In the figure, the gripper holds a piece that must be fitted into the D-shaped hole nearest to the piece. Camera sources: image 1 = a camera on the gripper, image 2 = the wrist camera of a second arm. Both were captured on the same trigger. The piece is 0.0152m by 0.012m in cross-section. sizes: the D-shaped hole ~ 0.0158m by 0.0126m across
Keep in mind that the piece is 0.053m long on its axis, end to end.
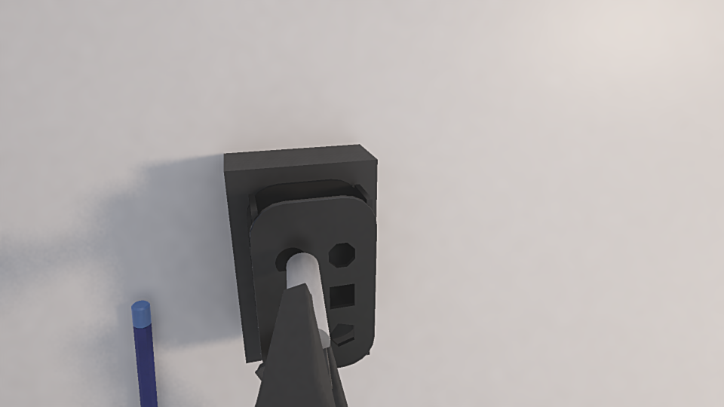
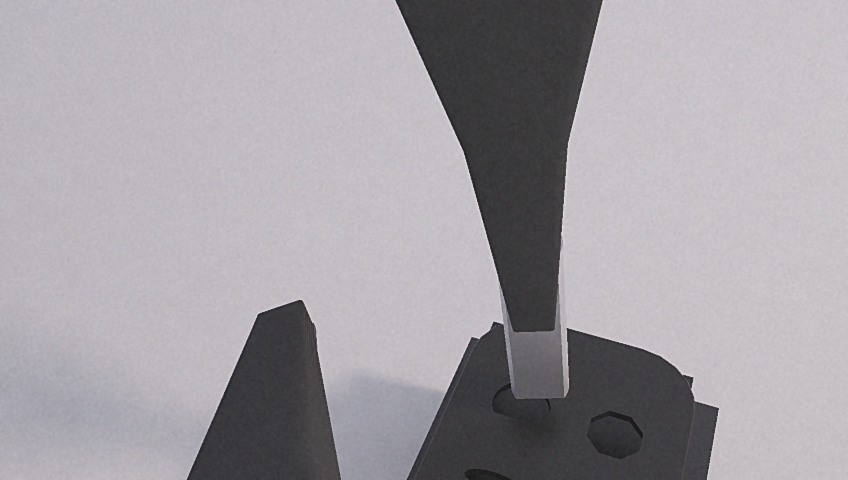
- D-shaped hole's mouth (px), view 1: [291, 261]
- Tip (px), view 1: [302, 266]
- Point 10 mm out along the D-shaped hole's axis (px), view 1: [294, 271]
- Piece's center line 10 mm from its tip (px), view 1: [303, 278]
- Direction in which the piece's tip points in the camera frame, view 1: [-0.15, -0.42, 0.90]
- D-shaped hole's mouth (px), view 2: [521, 405]
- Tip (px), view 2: [539, 384]
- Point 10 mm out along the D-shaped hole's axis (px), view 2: [523, 383]
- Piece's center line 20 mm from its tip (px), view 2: [536, 337]
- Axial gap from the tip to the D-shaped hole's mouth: 9.2 mm
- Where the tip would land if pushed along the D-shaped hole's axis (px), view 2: [537, 404]
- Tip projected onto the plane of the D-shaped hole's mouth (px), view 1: [299, 257]

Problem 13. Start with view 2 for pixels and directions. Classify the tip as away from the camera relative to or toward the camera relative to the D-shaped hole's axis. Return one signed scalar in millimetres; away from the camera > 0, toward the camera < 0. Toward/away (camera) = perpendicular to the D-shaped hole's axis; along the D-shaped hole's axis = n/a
0.9

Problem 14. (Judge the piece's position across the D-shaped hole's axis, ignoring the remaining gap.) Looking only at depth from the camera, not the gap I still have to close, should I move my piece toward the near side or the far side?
Toward the near side.

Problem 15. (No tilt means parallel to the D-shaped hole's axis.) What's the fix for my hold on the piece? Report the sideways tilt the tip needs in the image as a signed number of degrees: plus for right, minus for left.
-7°

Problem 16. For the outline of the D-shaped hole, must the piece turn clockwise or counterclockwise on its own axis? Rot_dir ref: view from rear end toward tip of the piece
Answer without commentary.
Clockwise

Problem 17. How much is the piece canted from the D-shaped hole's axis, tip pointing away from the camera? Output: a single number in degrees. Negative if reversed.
1

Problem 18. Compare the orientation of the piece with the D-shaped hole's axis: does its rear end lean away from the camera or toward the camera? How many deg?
Toward, 1°

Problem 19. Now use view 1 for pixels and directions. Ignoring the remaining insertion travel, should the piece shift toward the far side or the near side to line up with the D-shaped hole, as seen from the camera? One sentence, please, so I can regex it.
It should shift toward the far side.

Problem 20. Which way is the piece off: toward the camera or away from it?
Toward the camera, 0.9 mm.

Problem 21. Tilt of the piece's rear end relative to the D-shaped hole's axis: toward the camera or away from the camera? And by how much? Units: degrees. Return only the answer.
Away, 1°

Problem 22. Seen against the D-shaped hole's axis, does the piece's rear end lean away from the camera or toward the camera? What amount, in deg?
Away, 1°
